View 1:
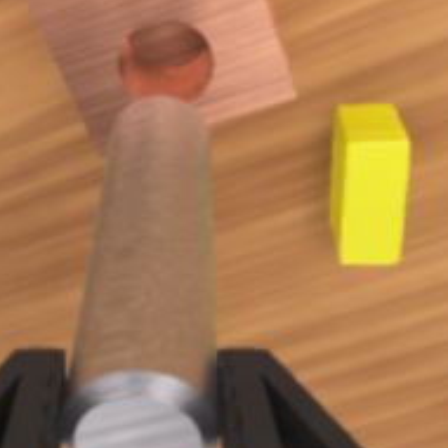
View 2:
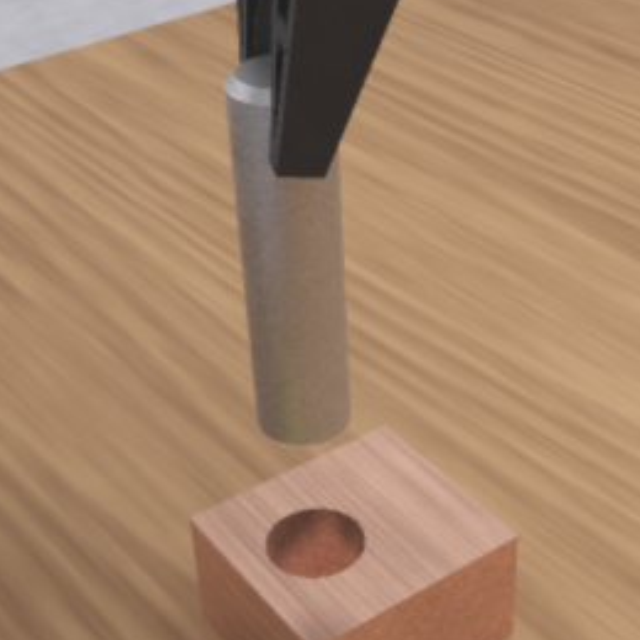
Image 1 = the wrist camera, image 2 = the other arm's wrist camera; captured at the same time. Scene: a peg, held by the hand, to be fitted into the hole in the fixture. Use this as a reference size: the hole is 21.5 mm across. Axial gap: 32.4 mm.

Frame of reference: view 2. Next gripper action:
It's lined up and straight, so push it straight in.
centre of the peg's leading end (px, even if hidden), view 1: [160, 135]
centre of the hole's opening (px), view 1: [166, 64]
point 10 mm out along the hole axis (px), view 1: [164, 83]
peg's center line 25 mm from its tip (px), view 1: [155, 207]
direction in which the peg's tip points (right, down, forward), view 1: [0.06, -0.48, 0.87]
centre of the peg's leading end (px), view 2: [305, 423]
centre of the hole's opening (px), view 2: [315, 542]
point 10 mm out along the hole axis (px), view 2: [313, 507]
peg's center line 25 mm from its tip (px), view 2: [297, 318]
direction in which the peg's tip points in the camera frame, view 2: [0.00, 0.81, 0.59]
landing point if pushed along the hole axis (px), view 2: [313, 542]
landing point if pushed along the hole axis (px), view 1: [165, 66]
